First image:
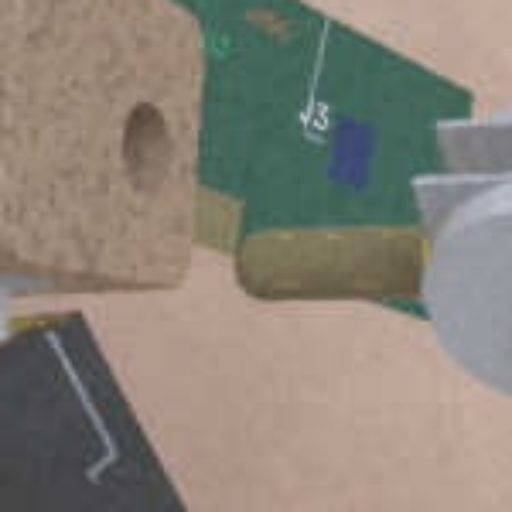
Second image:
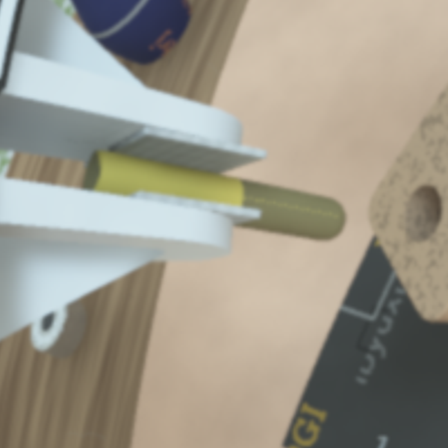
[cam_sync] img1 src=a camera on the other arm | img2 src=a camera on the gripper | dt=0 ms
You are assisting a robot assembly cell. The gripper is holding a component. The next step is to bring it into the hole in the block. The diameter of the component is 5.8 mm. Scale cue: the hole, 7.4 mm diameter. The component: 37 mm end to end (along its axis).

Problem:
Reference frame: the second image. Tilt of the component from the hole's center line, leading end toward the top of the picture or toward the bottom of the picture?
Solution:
Down
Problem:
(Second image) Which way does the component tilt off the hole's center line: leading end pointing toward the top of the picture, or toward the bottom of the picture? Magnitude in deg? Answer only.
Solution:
Down, 2.2 degrees
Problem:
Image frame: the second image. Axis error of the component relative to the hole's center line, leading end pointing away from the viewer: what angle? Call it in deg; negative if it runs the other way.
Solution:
+0.9
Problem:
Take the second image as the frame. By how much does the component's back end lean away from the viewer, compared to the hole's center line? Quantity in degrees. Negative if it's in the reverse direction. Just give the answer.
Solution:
-0.9
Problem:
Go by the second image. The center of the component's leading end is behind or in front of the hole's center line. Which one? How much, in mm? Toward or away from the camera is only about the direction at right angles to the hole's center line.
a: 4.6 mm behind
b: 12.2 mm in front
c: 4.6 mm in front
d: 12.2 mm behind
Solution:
d
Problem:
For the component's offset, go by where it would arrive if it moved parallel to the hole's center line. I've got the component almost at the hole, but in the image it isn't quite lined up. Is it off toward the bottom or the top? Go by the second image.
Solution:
bottom
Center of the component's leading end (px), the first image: (238, 266)
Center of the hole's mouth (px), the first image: (147, 149)
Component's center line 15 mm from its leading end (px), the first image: (404, 262)
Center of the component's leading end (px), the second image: (341, 222)
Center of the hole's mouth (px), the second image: (422, 213)
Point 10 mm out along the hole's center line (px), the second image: (360, 202)
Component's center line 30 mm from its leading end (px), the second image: (142, 185)
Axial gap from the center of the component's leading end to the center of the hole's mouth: 3.9 mm
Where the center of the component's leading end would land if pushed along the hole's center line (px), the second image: (363, 225)
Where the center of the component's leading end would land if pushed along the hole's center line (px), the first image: (198, 268)
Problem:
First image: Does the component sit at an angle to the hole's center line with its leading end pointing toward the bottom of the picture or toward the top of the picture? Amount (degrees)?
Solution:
Up, 0.2 degrees
